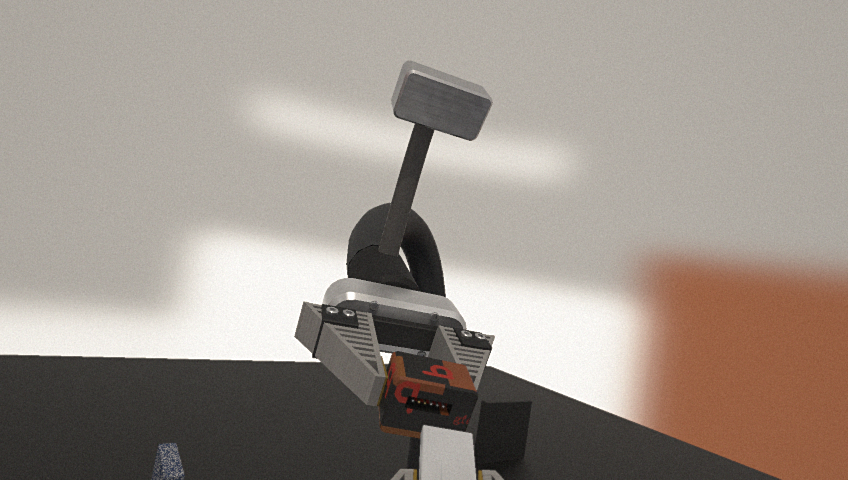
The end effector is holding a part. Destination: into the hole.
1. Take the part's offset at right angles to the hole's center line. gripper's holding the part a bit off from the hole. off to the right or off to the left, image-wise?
to the right

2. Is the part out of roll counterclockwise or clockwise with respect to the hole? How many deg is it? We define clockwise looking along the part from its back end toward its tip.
Counterclockwise, 6°

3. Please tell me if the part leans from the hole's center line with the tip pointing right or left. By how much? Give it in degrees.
Right, 11°

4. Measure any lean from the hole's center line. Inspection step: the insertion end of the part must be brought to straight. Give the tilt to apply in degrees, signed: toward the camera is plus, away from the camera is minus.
-7°

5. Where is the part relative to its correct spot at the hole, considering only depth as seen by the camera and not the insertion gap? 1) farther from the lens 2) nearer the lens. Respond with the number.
1

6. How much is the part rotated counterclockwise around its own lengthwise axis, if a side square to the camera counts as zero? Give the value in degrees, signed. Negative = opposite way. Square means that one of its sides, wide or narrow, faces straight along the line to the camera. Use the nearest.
-13
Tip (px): (446, 433)
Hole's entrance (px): (428, 406)
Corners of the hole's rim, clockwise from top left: (408, 395), (453, 404), (448, 416), (404, 407)
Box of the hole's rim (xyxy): [404, 395, 453, 416]
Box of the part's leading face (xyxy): [420, 424, 472, 442]
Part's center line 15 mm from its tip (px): (447, 470)
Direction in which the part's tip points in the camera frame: [0.04, -0.41, 0.91]
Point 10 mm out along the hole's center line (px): (432, 423)
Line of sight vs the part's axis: 48°
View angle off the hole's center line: 37°
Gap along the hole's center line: 13 mm
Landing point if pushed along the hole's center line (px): (440, 410)
